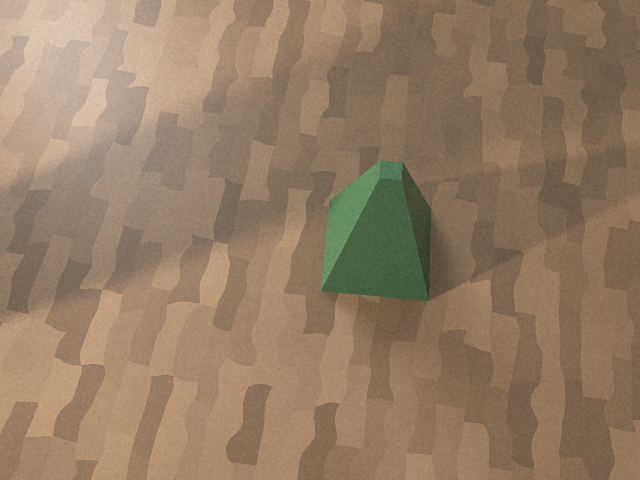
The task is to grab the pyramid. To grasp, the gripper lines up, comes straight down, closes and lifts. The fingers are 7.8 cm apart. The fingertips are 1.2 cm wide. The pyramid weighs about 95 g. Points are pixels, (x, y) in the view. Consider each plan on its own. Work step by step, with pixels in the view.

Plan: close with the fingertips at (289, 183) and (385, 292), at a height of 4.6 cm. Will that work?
Way in: clear.
Between the pads: nothing. They close 0.6 cm to the side of it.
Answer: No

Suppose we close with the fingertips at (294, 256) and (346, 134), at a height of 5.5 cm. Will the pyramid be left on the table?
Way in: clear.
Between the pads: nothing. They close 1.1 cm to the side of it.
Answer: Yes

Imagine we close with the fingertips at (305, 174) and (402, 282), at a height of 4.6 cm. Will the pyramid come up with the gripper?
Way in: clear.
The fingers overlap it by 1.1 cm from their tips.
They meet a corner or a slope.
That's too steep for friction to hold.
Answer: No.

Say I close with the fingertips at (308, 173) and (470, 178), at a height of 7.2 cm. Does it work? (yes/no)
Way in: clear.
The fingers overlap it by 0.4 cm from their tips.
Width at the pads: 1.3 cm
Once gripped, the pads press on it about 20° from head-on.
Weight: about 95 g
Center of mass: (381, 227), 0.1 cm horizontally from the middle of where it's gripped
The pads can hold that.
Answer: yes

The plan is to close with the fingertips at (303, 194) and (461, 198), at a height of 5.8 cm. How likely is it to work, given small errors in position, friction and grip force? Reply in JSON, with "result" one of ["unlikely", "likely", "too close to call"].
Way in: clear.
The fingers overlap it by 1.8 cm from their tips.
Width at the pads: 2.1 cm
Once gripped, the pads press on it about 20° from head-on.
Weight: about 95 g
Center of mass: (381, 227), 0.4 cm horizontally from the middle of where it's gripped
The pads can hold that.
Answer: {"result": "likely"}

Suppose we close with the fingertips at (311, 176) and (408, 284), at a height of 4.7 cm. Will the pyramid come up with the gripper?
Way in: clear.
The fingers overlap it by 1.2 cm from their tips.
They meet a corner or a slope.
That's too steep for friction to hold.
Answer: No
